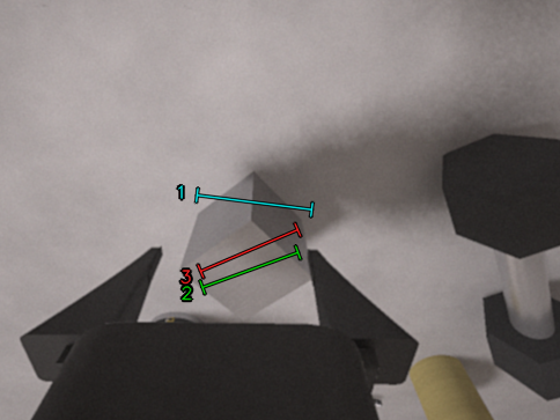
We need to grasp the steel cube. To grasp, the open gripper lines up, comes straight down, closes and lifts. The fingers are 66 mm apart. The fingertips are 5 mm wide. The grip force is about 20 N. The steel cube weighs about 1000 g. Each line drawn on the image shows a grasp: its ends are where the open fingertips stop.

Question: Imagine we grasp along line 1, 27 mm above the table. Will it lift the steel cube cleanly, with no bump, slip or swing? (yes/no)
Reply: no
